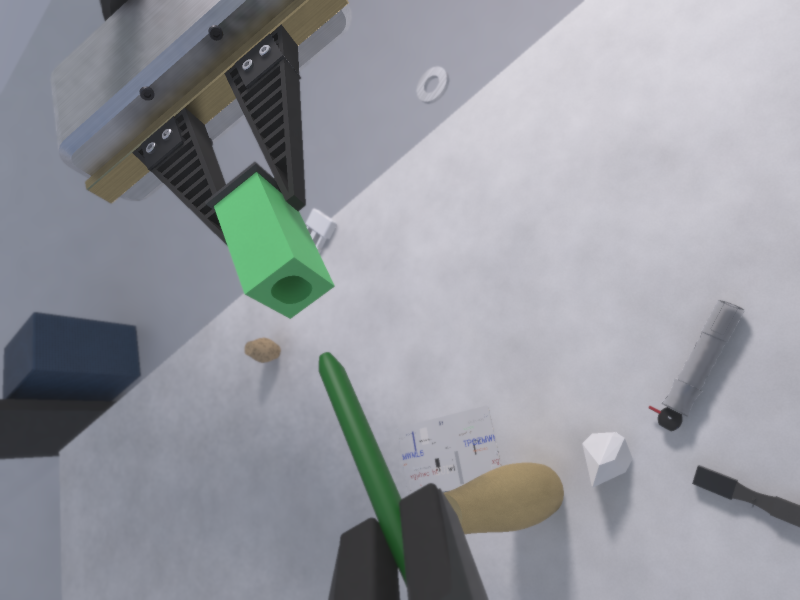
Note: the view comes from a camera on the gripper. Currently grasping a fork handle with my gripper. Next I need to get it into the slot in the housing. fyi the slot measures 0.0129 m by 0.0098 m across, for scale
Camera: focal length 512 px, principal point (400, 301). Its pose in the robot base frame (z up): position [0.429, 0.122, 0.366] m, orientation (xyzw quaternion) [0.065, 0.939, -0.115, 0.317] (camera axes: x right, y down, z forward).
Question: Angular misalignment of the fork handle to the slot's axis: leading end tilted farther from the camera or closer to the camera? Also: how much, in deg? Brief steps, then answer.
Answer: If it were straight, the fork handle would be seen about 60° from end-on
It's seen about 58° from end-on
Its tail end leans 60 - 58 = 2° closer to the camera, so its leading end points farther from the camera
So: 2 degrees farther
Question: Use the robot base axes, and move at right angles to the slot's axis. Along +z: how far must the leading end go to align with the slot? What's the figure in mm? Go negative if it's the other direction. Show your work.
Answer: Move right ≈ -1.5 mm, along [-0.69, -0.37, -0.62]
Move farther from the camera ≈ 1.0 mm, along [0.54, 0.32, -0.78]
z: -1.5 × -0.62 + 1.0 × -0.78 = 0.1 mm
So: 0.1
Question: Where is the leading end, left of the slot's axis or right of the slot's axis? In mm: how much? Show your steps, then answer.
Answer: Leading end at (326, 357), slot at (292, 290)
Gap along the axis ≈ 24.6 mm
Pushed straight in, it lands at (296, 286)
Its miss has a component of 5.4 px right
Scale that way ≈ 3.68 px/mm
Offset = 5.4 / 3.68 = 1.5 mm
So: 1.5 mm right
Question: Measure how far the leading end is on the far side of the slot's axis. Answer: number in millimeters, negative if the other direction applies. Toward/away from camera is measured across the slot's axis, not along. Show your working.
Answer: Leading end at (326, 357), slot at (292, 290)
Gap along the axis ≈ 24.6 mm
Pushed straight in, it lands at (296, 286)
Its miss has a component of 2.3 px closer to the camera
Scale that way ≈ 2.24 px/mm
Offset = 2.3 / 2.24 = 1.0 mm
So: -1.0
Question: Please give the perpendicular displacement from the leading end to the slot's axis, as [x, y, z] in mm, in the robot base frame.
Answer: [1.6, 0.9, 0.1]
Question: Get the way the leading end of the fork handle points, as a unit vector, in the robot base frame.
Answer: [0.51, -0.86, -0.06]
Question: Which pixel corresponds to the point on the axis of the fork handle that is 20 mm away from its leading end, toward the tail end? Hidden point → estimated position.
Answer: (355, 425)
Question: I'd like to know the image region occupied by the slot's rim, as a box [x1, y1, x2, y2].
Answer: [270, 275, 312, 303]
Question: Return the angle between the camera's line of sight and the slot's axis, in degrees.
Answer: 52
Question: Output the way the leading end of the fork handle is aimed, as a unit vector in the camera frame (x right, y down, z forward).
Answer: [-0.41, -0.72, 0.56]
